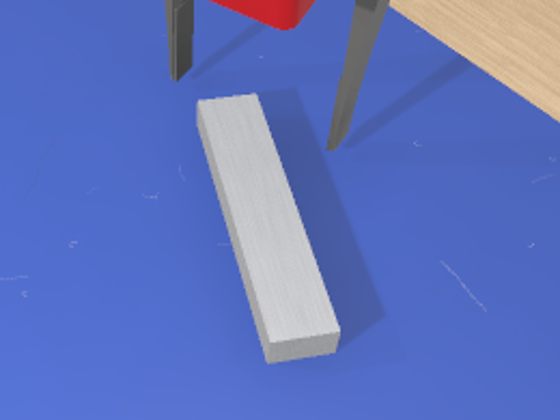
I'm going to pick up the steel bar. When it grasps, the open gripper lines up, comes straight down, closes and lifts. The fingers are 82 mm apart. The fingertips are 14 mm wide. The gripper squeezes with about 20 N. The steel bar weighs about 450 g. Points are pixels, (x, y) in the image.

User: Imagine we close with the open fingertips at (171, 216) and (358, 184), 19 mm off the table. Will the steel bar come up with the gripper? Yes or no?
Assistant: No
